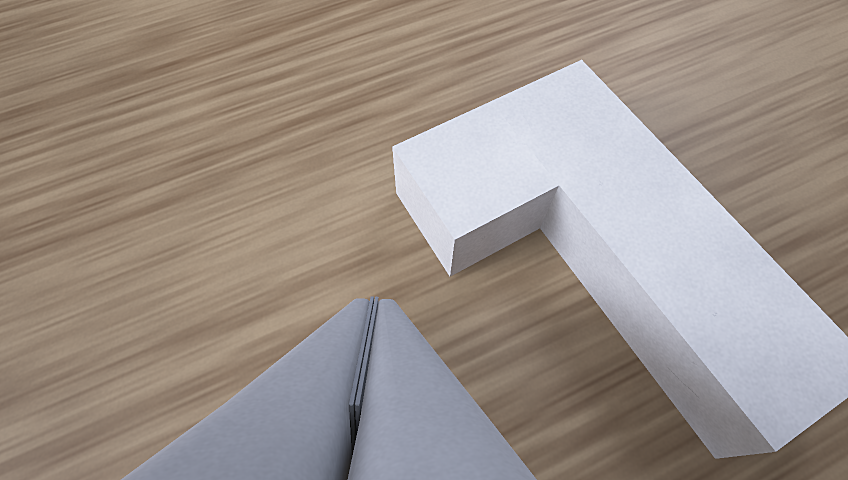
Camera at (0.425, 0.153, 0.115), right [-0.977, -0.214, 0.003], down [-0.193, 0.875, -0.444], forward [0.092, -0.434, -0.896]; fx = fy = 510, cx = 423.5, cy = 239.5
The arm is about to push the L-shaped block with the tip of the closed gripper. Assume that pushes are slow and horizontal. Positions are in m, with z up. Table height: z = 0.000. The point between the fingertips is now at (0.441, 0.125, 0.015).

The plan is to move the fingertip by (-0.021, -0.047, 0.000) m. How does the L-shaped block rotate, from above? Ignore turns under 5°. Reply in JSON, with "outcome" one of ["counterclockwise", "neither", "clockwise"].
{"outcome": "clockwise"}

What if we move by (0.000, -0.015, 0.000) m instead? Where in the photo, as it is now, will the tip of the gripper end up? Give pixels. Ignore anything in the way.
(393, 261)
